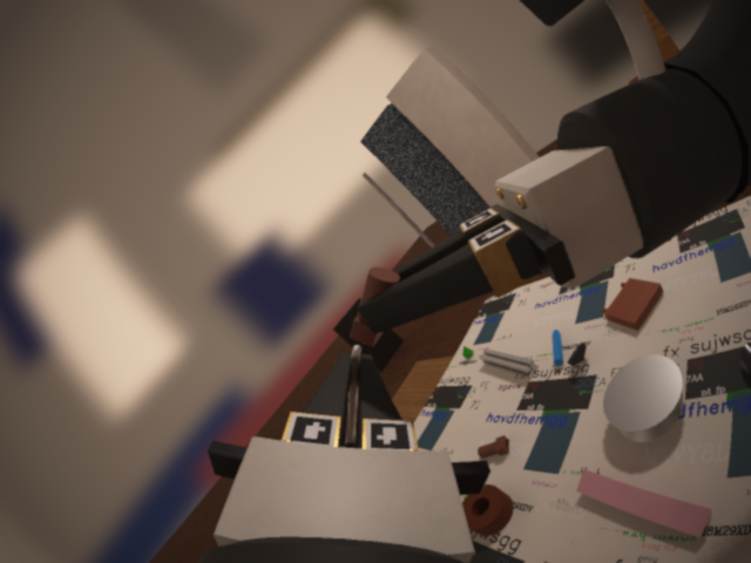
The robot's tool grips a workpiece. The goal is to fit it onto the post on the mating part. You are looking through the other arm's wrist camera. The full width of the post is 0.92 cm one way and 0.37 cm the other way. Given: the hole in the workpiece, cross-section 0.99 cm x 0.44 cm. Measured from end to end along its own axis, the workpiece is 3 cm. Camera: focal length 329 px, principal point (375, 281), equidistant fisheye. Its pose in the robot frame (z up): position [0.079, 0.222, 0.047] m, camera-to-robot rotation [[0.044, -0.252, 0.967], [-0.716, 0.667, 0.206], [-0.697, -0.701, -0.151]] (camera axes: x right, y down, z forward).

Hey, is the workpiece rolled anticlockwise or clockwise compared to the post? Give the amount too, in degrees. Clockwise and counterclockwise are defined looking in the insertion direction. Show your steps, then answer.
Across its leading end, its midline runs from (356, 329) to (378, 338)
Matched to the post, that would run from (355, 331) to (379, 336)
So it's rolled about 15° clockwise
So: clockwise, 15°
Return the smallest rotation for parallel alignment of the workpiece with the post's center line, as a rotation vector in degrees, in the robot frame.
[-9, 3, 2]
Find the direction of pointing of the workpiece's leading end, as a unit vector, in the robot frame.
[0.17, 0.84, -0.51]
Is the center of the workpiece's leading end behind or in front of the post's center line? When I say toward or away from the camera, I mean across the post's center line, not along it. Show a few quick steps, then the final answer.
Leading end at (367, 334), post at (356, 349)
Gap along the axis ≈ 6.5 mm
Pushed straight on, it lands at (366, 346)
Its miss has a component of 3.8 px away from the viewer
Scale that way ≈ 1.19 px/mm
Offset = 3.8 / 1.19 = 3.2 mm
So: behind
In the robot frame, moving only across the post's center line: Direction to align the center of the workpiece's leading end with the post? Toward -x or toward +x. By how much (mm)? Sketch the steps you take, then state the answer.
Move to the right ≈ -4.2 mm, along [0.05, -0.65, -0.75]
Move away from the viewer ≈ -3.2 mm, along [0.99, -0.04, 0.10]
x: -4.2 × 0.05 + -3.2 × 0.99 = -3.4 mm
So: -x, 3.4 mm
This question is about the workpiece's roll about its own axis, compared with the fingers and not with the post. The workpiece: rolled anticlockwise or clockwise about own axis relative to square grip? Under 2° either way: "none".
clockwise
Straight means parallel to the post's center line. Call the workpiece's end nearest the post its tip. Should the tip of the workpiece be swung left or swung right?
It should be swung right.
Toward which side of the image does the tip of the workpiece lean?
Left
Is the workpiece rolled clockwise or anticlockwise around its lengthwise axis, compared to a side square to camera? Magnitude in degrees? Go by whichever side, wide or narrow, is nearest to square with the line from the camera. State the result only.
clockwise, 12°
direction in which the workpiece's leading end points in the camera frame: [-0.24, 0.88, 0.41]
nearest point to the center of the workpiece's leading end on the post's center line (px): (357, 337)
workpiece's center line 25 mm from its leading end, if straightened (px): (372, 281)
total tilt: 10°
